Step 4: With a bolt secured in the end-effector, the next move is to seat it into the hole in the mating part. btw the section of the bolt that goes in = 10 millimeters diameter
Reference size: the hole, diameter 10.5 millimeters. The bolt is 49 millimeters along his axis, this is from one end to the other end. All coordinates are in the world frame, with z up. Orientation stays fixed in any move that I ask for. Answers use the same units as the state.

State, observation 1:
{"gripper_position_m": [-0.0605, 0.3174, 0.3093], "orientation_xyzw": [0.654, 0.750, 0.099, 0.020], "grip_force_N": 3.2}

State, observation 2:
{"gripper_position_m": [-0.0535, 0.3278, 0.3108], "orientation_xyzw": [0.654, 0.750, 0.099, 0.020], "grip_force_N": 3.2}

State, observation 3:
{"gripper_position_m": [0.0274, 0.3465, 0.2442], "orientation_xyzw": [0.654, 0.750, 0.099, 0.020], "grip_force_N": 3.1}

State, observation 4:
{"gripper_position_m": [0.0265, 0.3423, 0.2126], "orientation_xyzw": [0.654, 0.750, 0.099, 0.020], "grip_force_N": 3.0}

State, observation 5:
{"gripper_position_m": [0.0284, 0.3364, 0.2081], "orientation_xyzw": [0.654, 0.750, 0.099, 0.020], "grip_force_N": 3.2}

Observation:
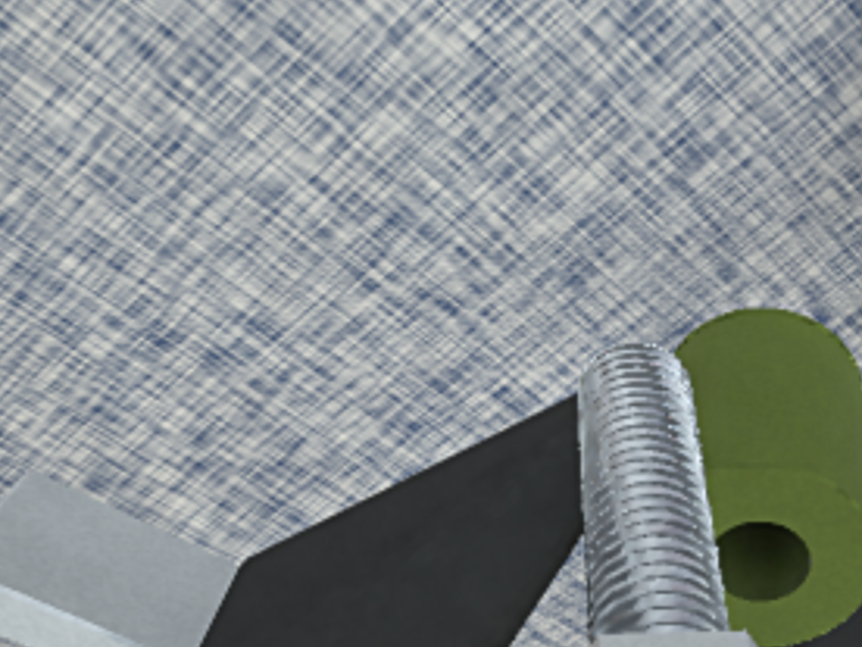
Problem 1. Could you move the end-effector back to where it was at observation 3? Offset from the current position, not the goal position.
[-0.0010, 0.0101, 0.0361]
